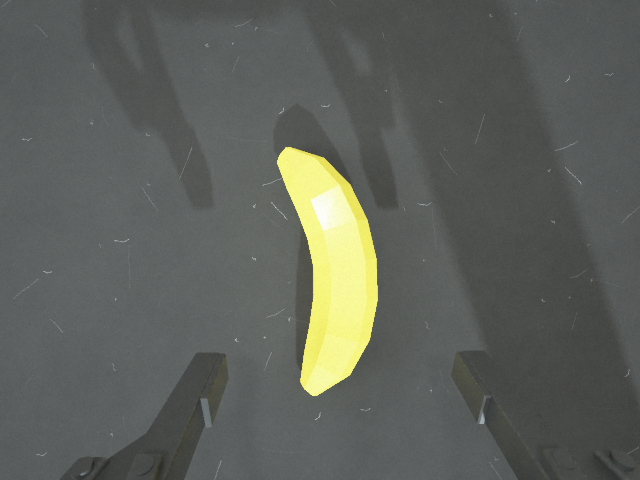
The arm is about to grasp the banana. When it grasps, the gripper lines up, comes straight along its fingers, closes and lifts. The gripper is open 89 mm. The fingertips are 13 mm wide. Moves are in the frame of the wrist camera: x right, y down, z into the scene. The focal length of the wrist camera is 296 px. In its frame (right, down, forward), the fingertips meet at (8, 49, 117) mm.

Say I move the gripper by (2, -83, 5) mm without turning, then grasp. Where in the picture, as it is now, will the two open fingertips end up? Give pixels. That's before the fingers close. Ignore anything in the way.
(236, 156) and (453, 157)

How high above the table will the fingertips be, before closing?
48 mm

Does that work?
No
